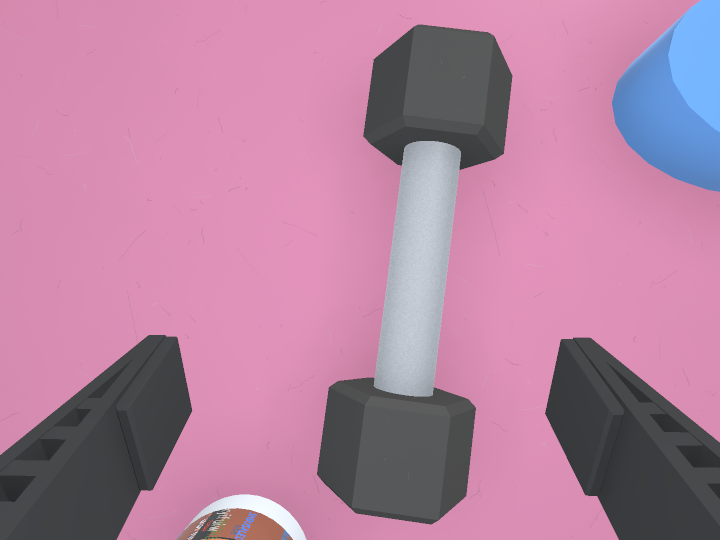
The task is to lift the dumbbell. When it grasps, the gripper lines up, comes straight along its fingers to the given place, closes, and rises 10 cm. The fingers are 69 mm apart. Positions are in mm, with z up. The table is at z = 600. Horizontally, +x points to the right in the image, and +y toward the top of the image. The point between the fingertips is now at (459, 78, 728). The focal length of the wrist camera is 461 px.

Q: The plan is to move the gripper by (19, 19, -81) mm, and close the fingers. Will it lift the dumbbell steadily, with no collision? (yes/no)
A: no

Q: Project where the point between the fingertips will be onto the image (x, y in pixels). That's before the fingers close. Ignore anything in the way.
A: (420, 291)

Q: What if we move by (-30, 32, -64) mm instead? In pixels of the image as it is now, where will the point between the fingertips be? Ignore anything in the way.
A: (278, 251)

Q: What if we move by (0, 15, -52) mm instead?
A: (367, 302)

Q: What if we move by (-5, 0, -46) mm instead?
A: (350, 353)

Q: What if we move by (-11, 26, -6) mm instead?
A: (316, 242)

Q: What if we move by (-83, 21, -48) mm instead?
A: (90, 281)

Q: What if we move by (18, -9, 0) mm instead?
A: (465, 427)
